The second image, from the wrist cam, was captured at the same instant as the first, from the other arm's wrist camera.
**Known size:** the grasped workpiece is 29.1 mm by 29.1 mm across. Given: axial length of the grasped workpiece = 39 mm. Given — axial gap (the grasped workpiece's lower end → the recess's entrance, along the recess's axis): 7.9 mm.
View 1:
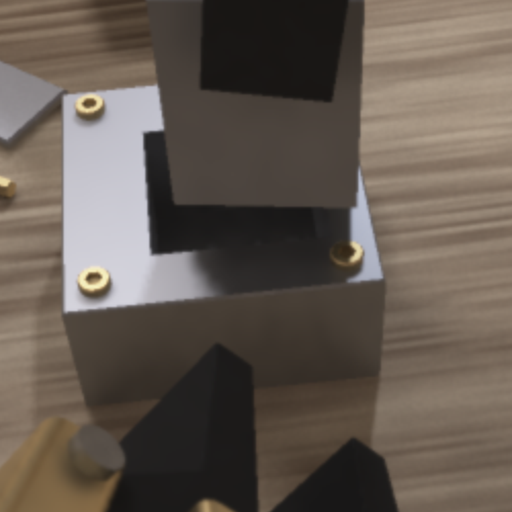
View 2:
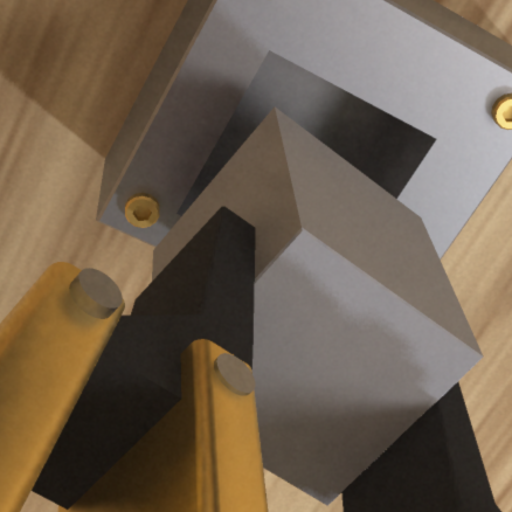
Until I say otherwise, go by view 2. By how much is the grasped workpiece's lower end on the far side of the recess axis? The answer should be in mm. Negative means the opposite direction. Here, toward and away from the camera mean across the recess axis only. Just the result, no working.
4.9
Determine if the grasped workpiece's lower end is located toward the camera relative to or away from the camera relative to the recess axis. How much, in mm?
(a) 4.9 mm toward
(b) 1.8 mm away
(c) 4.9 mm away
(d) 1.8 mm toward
c
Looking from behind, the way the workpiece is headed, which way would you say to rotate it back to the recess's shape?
Counterclockwise.
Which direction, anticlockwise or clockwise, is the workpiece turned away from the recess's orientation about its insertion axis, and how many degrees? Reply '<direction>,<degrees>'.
clockwise,10
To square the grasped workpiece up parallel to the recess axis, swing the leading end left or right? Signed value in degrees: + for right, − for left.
0
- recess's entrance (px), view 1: [233, 182]
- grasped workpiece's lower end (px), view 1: [271, 144]
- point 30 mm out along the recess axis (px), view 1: [222, 37]
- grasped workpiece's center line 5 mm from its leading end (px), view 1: [270, 120]
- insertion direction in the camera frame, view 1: [0.06, 0.59, 0.81]
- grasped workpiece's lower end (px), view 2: [287, 233]
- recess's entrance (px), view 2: [305, 176]
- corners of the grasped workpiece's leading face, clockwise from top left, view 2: [274, 105], [420, 216], [298, 345], [153, 249]
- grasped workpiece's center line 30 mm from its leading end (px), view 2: [308, 339]
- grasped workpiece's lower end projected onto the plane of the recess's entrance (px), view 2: [282, 210]
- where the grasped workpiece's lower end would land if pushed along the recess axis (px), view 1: [272, 179]
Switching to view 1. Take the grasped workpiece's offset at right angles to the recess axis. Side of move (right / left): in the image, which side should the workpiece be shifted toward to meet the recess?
Left
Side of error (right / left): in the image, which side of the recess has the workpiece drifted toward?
Right
